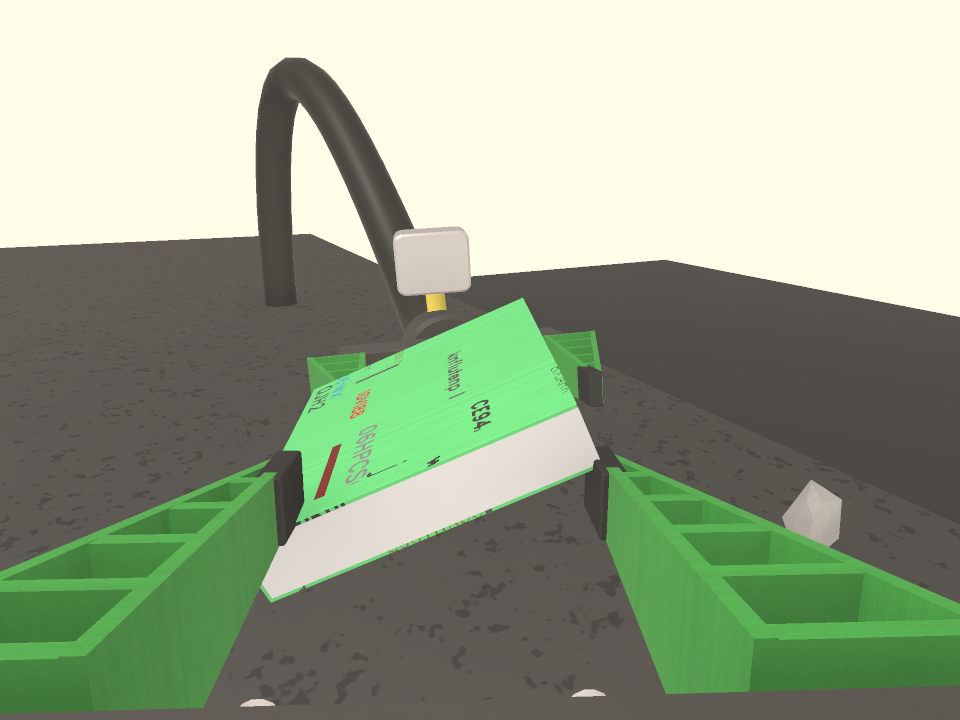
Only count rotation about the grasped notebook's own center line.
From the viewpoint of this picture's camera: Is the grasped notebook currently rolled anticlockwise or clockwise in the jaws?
Anticlockwise

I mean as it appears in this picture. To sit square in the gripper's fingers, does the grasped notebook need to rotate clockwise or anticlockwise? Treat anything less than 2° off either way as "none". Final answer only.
Clockwise

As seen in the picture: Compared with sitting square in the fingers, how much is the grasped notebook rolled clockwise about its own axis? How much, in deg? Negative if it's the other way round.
-24

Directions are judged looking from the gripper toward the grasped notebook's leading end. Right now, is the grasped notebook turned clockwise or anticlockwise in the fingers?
Anticlockwise
